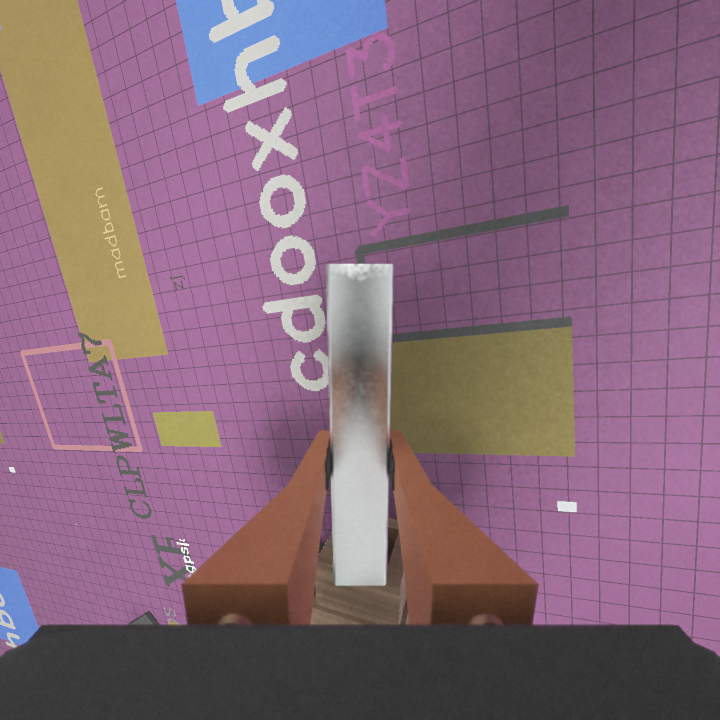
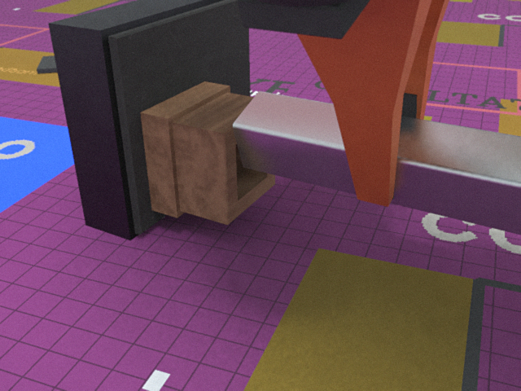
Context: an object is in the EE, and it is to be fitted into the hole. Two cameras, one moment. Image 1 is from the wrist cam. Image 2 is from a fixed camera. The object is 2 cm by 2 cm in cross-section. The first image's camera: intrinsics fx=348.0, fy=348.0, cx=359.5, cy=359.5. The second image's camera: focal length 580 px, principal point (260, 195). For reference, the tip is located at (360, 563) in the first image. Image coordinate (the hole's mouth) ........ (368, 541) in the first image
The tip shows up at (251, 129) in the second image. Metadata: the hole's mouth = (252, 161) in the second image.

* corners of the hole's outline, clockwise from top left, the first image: (353, 519), (399, 529), (387, 567), (335, 553)
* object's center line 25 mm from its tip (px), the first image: (360, 508)
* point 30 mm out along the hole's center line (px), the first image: (369, 479)
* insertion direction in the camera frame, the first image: [0.00, 0.97, 0.24]
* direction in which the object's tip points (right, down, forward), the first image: [0.00, 0.97, 0.24]
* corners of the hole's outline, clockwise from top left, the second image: (235, 144), (267, 123), (267, 176), (237, 201)
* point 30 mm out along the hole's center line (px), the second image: (329, 179)
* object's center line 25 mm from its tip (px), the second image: (317, 143)
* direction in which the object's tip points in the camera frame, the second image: [-0.87, -0.23, 0.44]
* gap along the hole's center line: 0.1 mm
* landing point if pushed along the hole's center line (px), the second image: (251, 129)
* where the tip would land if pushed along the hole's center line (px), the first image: (360, 563)

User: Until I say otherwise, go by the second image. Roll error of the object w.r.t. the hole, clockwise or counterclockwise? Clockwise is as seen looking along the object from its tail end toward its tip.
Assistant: counterclockwise

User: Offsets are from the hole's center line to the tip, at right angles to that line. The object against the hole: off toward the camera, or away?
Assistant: toward the camera

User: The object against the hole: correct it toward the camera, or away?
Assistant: away

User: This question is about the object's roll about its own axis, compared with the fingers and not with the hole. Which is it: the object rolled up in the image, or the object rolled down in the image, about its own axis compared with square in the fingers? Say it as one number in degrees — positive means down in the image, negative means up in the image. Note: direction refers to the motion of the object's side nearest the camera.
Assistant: 0

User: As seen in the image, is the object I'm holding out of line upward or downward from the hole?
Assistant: upward

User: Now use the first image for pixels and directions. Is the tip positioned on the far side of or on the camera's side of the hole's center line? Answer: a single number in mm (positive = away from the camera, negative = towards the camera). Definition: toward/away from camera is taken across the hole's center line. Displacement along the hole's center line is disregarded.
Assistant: -12.0

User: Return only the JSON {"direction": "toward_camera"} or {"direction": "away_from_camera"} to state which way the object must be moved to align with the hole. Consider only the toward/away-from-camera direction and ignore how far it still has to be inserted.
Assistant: {"direction": "away_from_camera"}
